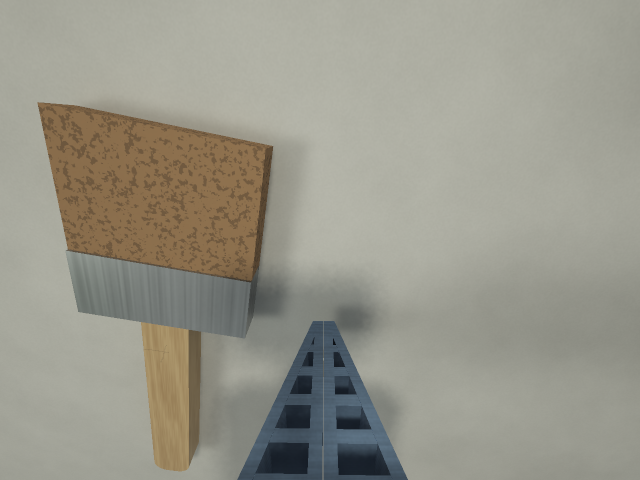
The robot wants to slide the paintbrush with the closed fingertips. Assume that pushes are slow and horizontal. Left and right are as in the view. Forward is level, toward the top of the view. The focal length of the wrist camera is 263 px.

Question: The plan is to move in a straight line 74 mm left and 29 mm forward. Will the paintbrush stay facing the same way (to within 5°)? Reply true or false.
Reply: false
